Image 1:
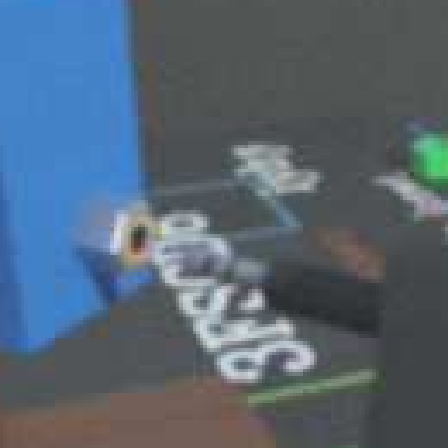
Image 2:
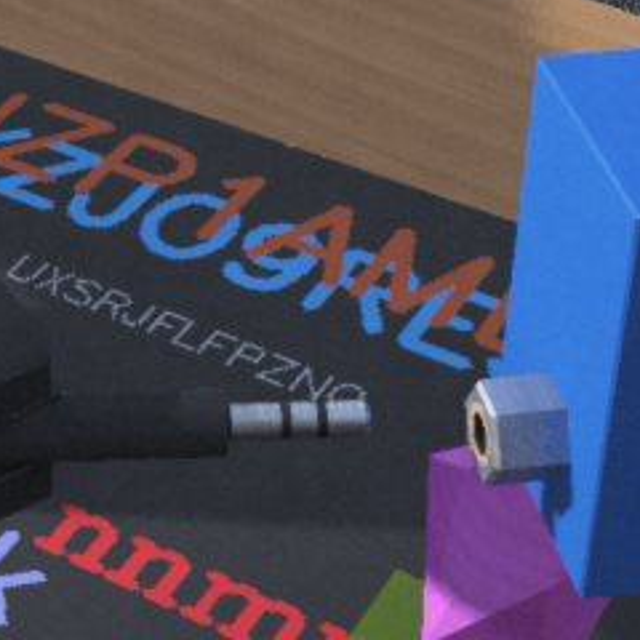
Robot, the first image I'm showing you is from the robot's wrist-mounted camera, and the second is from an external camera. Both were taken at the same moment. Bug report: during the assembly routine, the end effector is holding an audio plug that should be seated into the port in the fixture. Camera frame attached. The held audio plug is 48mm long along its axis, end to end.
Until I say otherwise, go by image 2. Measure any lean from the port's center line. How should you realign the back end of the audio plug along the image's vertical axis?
Tilt it down
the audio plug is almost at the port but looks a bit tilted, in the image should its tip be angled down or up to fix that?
its tip should be angled up.
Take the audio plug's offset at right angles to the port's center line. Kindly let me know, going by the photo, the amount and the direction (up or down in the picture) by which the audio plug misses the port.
Up, 2 mm
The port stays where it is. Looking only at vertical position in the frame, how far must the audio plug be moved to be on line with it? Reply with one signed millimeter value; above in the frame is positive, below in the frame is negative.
-2 mm
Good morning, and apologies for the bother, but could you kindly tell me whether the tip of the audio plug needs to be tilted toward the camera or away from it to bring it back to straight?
Away
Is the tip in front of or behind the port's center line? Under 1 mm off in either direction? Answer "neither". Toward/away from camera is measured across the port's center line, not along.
behind
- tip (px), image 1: x=187, y=259
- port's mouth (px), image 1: x=138, y=239
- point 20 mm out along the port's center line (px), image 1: x=269, y=265
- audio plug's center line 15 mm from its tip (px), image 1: x=283, y=284
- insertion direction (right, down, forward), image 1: [-0.90, -0.18, 0.39]
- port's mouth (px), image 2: x=480, y=433
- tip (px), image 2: x=369, y=418
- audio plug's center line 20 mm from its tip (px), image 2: x=162, y=424
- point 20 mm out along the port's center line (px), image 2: x=275, y=454
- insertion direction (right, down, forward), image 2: [0.99, -0.08, 0.09]
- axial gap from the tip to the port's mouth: 10 mm
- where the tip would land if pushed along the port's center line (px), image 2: x=469, y=408
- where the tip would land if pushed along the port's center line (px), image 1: x=122, y=246
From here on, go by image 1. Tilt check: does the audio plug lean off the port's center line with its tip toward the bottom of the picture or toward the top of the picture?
up
